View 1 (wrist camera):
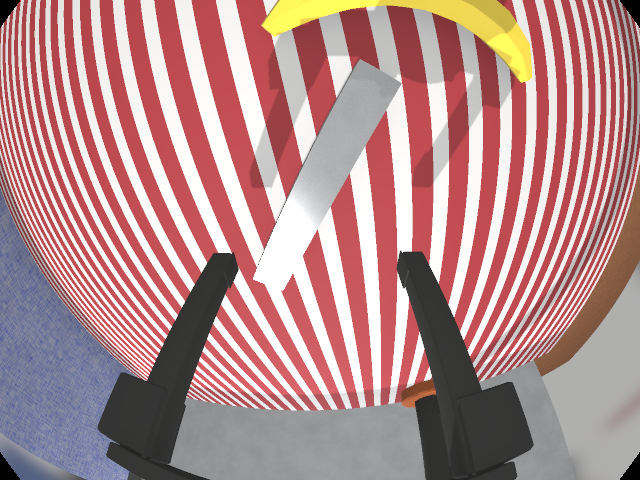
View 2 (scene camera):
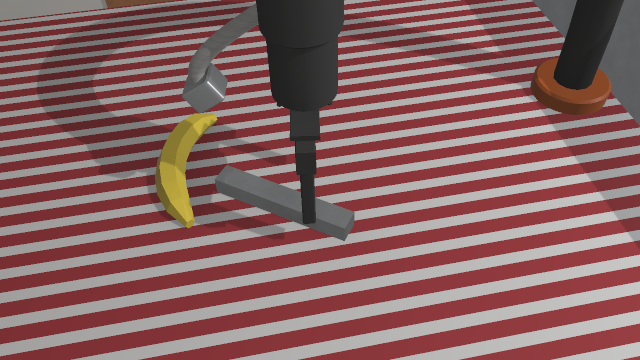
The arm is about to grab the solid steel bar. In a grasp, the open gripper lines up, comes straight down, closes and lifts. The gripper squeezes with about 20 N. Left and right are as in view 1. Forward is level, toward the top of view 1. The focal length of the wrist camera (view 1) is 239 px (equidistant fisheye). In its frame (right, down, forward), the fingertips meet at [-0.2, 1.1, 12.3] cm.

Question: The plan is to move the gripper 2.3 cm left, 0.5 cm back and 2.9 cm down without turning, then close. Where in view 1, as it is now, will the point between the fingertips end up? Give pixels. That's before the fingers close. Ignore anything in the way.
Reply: [281, 237]

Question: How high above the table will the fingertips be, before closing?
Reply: 1.2 cm

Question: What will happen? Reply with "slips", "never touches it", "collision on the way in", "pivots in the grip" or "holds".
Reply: pivots in the grip
